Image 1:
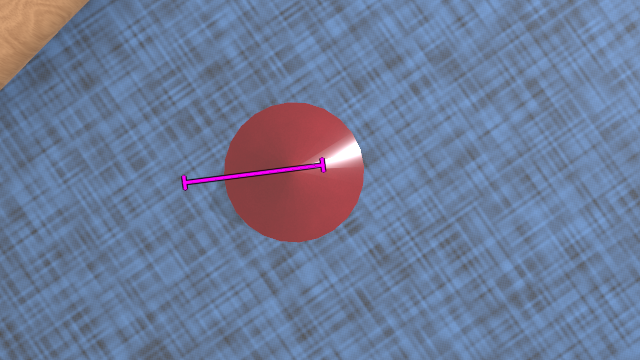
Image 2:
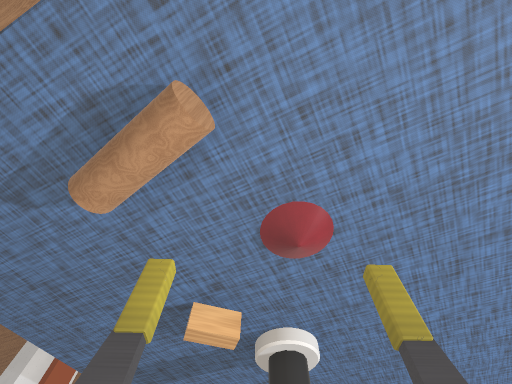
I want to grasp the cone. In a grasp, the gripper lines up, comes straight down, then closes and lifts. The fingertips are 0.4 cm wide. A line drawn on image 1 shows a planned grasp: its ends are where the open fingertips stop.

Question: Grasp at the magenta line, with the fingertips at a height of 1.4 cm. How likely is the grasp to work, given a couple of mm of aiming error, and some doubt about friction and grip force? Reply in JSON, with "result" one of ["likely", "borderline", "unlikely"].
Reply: {"result": "unlikely"}
